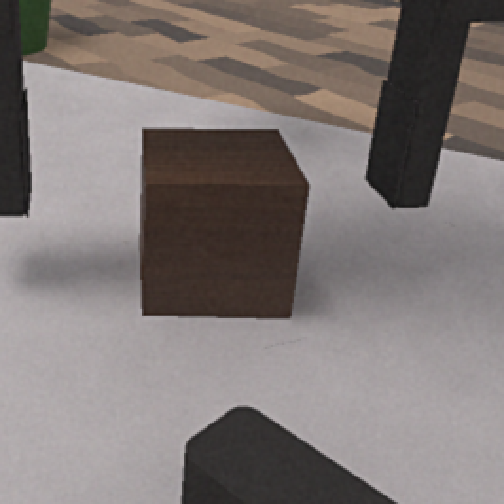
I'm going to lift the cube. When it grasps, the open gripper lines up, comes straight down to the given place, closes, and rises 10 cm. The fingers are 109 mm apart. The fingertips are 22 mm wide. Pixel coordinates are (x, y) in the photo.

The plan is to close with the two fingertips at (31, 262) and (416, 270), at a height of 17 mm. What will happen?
It's held firmly, and lifts cleanly.
